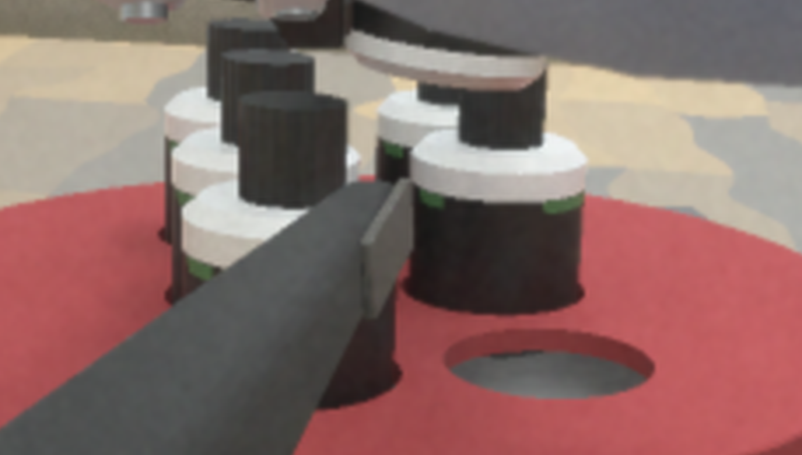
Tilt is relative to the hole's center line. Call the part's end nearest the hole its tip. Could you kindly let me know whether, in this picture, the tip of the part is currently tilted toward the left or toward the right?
The tip is tilted toward the left.
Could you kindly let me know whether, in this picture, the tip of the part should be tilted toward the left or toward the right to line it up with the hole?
The tip should be tilted toward the right.
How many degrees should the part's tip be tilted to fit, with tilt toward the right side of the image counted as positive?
5°
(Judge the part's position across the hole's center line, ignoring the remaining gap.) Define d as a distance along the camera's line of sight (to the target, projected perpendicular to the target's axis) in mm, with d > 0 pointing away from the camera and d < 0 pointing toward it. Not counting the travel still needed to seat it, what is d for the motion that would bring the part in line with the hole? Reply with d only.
-7
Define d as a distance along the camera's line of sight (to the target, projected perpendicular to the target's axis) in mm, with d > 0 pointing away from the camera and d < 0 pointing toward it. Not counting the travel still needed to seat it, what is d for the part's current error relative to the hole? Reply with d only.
7
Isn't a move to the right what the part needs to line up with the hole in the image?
Yes
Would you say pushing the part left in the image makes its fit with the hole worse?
Yes
